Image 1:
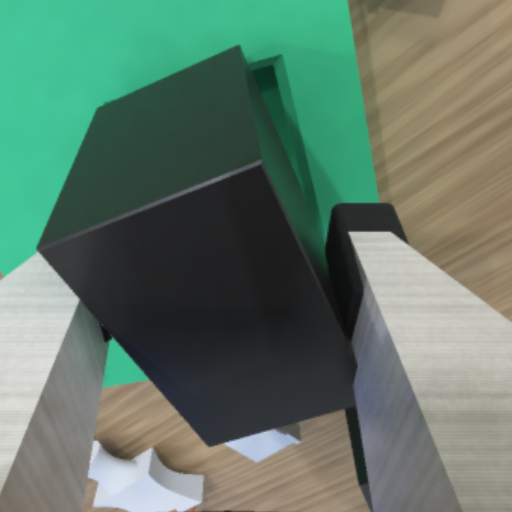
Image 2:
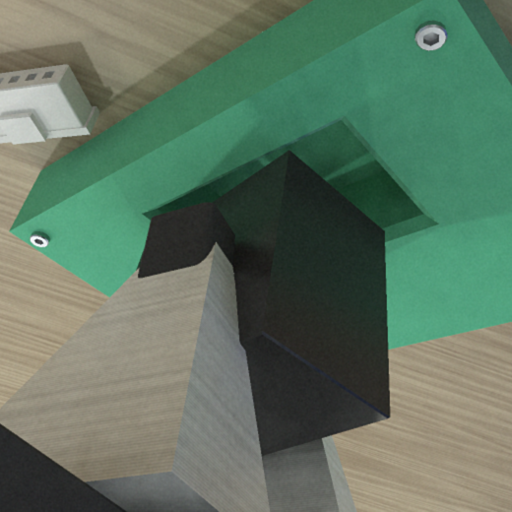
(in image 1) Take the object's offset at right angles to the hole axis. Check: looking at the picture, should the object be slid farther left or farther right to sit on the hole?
Farther right

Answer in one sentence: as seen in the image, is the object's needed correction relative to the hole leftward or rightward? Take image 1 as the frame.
Its needed correction is rightward.

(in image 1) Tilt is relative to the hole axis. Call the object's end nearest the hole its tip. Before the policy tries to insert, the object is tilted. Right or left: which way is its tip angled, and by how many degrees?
Left, 4 degrees

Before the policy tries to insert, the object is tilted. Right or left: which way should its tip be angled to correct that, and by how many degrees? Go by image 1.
Right, 4 degrees

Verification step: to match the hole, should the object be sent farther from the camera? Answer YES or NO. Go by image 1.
YES

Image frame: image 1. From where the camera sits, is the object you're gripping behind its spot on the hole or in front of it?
In front

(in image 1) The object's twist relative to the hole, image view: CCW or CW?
CCW

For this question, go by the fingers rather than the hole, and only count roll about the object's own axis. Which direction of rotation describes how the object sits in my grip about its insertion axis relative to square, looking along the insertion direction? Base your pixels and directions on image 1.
Counterclockwise

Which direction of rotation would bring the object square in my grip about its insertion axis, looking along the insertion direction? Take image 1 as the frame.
Clockwise
